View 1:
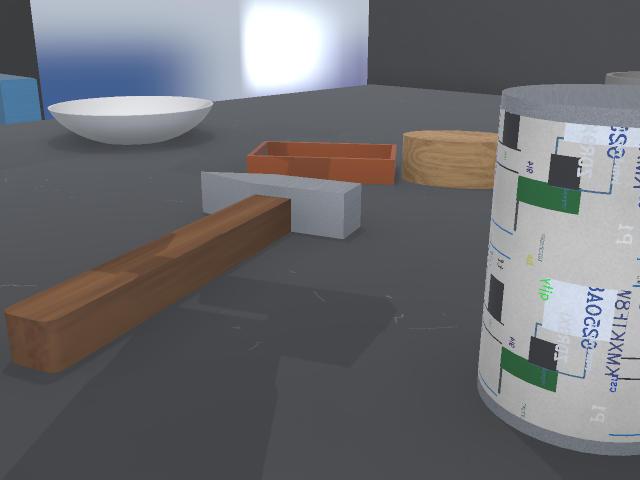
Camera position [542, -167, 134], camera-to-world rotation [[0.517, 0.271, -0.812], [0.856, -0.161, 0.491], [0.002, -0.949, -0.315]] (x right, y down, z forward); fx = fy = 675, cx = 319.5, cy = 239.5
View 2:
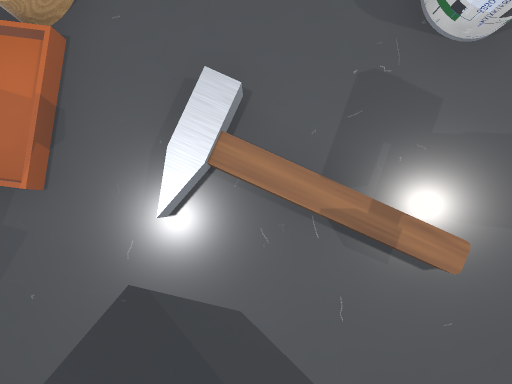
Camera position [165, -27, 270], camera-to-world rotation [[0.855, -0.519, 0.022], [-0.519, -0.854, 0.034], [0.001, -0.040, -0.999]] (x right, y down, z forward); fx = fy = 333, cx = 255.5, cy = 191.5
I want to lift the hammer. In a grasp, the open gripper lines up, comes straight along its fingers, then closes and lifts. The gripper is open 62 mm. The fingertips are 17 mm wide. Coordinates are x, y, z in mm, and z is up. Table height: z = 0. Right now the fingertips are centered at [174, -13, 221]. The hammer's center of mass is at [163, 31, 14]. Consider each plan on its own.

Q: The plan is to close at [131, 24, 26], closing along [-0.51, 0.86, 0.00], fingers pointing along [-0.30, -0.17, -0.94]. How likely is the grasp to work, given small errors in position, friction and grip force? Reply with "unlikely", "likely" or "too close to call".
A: too close to call

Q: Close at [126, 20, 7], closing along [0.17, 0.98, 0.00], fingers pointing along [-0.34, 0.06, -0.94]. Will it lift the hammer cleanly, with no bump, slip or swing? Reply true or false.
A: false

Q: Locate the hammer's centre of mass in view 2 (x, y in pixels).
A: [214, 142]
